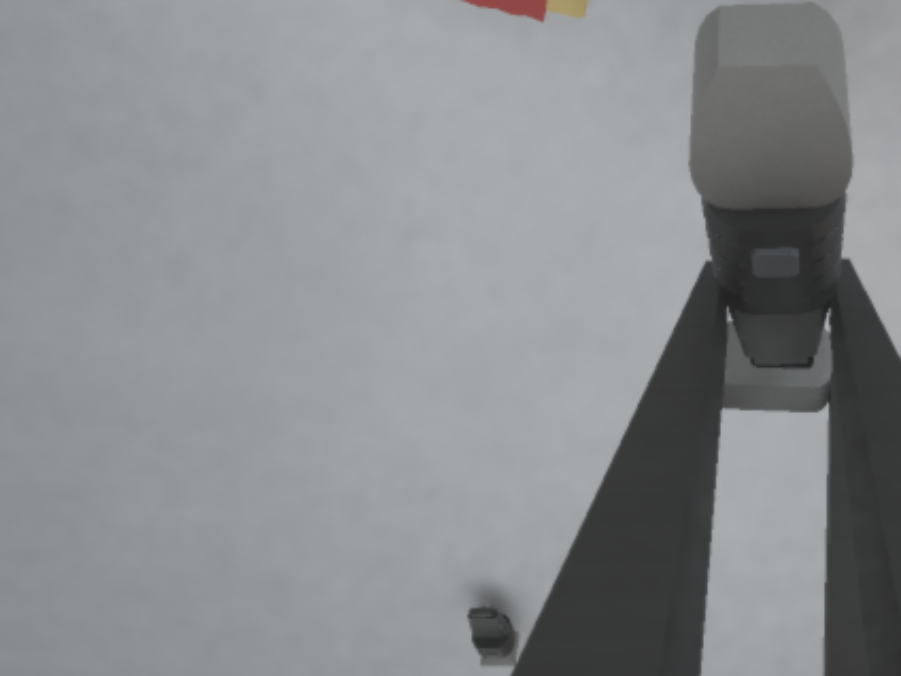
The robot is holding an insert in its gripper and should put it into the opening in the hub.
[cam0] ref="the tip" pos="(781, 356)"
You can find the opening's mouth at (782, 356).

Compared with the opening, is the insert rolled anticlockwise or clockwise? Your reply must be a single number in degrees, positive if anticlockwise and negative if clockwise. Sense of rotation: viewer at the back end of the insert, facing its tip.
+4
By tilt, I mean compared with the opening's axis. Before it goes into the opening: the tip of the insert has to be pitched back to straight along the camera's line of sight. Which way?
Toward the lens
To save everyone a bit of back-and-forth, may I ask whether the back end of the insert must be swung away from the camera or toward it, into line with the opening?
Away
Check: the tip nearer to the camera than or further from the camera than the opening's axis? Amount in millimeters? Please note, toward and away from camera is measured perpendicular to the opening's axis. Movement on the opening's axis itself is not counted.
Nearer, 3.1 mm
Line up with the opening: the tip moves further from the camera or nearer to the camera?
Further
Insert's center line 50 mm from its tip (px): (775, 232)
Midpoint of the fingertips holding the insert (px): (778, 294)
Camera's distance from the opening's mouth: 18.5 cm
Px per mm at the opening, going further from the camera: 4.2
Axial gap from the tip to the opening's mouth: 6.3 mm
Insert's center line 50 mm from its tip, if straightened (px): (778, 223)
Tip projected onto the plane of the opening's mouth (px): (781, 369)
